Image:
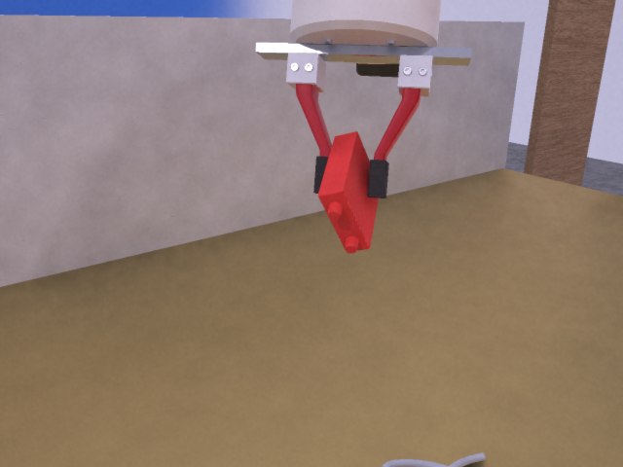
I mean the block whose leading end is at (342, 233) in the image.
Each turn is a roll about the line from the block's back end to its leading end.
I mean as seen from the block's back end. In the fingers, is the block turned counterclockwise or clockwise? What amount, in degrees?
clockwise, 18.5 degrees

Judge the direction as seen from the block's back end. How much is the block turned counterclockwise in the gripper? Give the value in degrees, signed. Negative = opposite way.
-18.5

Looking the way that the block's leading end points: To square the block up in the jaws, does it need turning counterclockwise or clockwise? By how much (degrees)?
counterclockwise, 18.5 degrees
